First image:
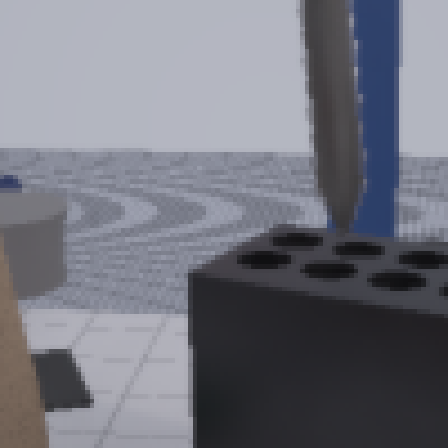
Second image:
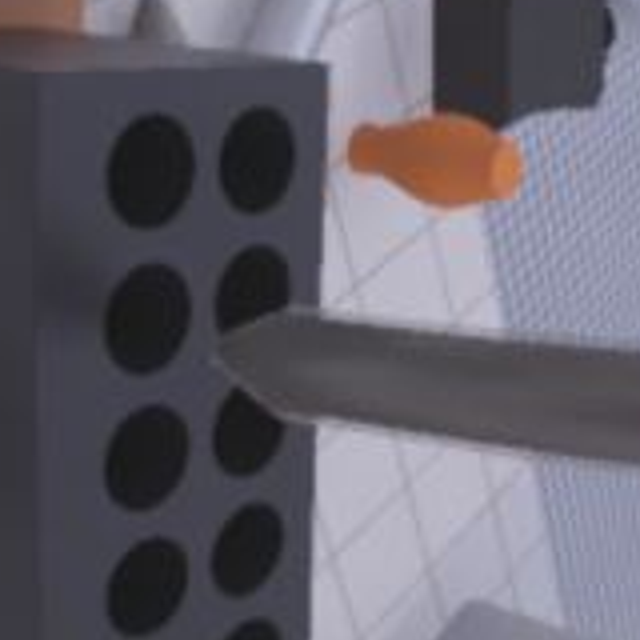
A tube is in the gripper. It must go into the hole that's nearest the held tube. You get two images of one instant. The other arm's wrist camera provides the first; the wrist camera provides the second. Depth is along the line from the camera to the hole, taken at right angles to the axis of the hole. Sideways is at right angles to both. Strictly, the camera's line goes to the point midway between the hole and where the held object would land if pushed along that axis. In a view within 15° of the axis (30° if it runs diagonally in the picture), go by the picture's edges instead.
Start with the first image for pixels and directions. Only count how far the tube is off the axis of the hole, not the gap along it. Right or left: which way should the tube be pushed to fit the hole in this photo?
It should be pushed to the left.
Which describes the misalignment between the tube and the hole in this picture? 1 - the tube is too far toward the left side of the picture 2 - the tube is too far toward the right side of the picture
2
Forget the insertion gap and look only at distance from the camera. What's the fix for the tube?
Move it toward the camera.
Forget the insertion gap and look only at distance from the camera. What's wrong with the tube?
Too far from the camera.
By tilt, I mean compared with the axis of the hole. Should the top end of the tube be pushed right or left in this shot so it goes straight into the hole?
Right.
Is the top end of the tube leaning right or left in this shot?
Left.
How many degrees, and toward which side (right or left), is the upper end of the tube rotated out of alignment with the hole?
5° to the left
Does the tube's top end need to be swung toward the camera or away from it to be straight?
The top end needs to be swung toward the camera.
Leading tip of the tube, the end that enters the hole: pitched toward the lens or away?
Toward the lens
